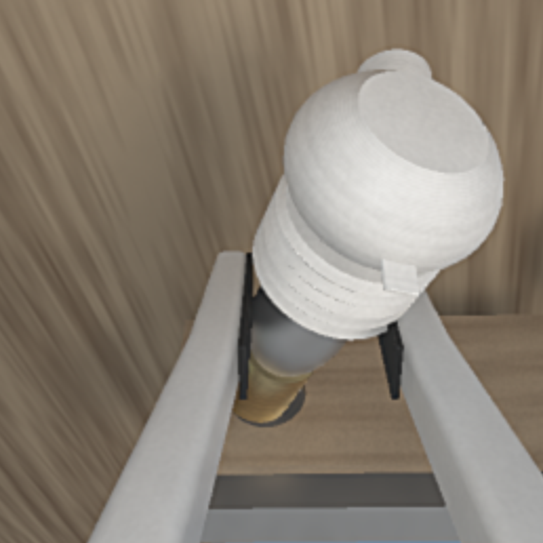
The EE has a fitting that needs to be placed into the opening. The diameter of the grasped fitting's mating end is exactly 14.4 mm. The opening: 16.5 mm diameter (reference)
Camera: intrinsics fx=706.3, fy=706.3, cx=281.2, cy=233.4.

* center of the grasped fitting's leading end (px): (255,389)
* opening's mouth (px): (266,392)
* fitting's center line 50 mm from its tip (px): (347,242)
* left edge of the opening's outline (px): (227,395)
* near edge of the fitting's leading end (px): (255,422)
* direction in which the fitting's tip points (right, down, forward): [-0.30, 0.60, 0.74]
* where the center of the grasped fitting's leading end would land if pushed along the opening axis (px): (256,406)
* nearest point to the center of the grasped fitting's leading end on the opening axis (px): (265,375)

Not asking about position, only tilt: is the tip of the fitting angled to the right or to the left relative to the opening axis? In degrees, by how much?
left, 18 degrees

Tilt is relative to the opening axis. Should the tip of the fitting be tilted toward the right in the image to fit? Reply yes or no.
yes

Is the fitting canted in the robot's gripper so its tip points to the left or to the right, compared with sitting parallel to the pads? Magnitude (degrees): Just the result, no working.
left, 17 degrees

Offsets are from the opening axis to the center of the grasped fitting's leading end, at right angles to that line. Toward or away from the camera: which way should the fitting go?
Away from the camera

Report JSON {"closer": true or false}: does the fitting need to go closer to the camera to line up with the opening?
{"closer": false}

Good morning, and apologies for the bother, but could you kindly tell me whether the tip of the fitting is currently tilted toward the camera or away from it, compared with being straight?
Away
